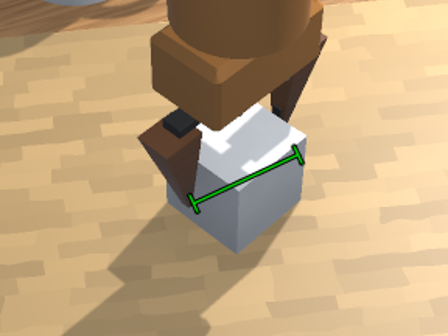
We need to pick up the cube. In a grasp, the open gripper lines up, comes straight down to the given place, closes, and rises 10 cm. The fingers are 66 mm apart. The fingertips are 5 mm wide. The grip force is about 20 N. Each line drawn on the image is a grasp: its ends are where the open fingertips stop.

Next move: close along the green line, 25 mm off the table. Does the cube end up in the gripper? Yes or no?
Yes
